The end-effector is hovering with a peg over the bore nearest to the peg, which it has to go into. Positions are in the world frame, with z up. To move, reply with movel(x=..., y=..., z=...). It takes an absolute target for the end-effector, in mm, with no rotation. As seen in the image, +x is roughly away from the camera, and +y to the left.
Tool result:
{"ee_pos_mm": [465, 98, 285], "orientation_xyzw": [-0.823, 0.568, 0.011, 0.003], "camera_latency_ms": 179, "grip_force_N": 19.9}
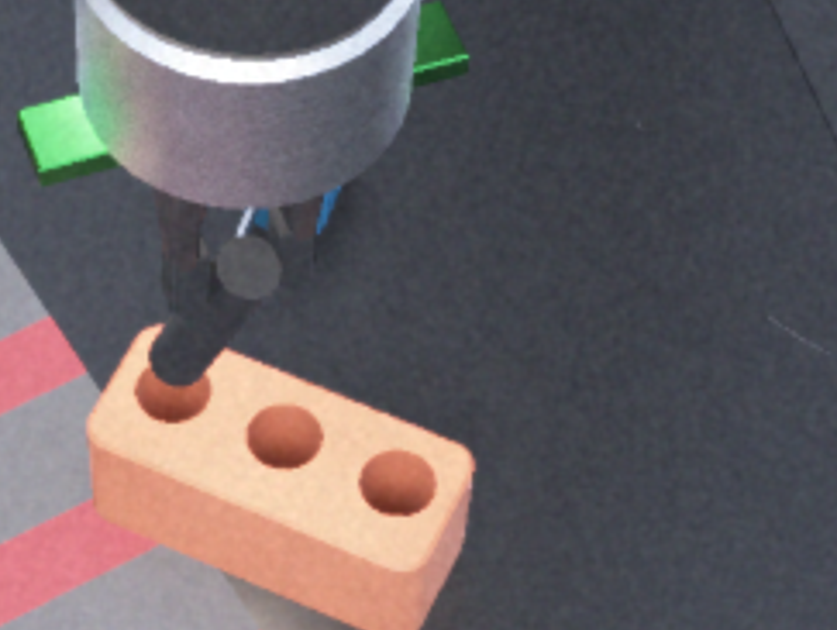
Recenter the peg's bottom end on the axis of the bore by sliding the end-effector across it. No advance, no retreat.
movel(x=470, y=100, z=285)
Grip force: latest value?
19.9 N
